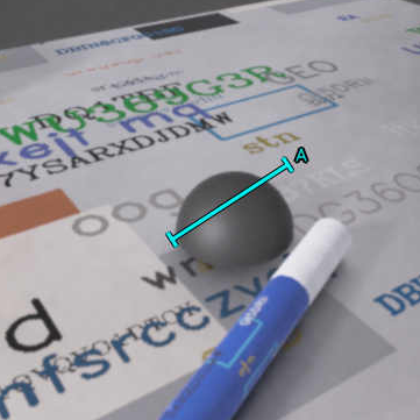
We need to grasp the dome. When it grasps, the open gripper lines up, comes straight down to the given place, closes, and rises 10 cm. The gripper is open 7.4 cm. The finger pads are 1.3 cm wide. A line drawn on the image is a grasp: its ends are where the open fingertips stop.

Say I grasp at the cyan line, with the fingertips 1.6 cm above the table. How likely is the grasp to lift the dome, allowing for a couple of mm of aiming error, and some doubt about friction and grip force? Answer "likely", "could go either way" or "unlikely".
unlikely
